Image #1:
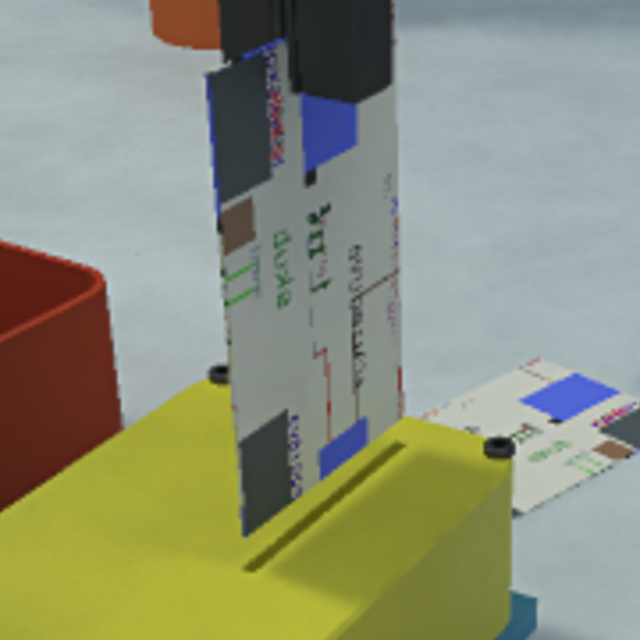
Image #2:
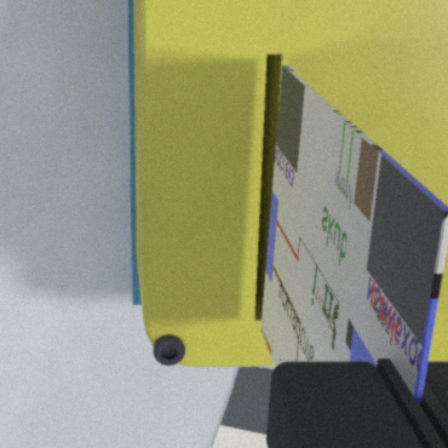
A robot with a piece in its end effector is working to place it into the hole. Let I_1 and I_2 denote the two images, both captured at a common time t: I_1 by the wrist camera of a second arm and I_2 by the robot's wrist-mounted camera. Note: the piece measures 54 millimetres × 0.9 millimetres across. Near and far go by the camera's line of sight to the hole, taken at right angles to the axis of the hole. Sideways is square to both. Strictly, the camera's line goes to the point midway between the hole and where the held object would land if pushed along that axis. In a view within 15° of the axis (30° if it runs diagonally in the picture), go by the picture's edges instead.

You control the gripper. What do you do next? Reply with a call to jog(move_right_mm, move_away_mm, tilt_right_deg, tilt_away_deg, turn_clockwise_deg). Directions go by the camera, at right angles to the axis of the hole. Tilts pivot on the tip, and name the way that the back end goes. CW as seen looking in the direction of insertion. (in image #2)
jog(-0.1, 0.0, 0, 0, -2)
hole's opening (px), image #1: (328, 502)
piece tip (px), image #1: (327, 474)
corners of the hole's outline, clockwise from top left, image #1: (241, 568), (395, 440), (407, 443), (253, 572)
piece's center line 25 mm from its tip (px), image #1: (321, 358)
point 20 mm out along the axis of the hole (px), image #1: (324, 412)
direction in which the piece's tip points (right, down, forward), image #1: [0.01, 0.83, 0.55]
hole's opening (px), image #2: (267, 196)
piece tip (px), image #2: (273, 205)
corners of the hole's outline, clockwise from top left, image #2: (267, 54), (281, 54), (267, 320), (254, 321)
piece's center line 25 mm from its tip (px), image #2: (298, 250)
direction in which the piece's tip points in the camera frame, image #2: [0.00, -0.41, 0.91]
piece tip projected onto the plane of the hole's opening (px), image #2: (267, 196)
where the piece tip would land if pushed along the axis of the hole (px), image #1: (328, 502)
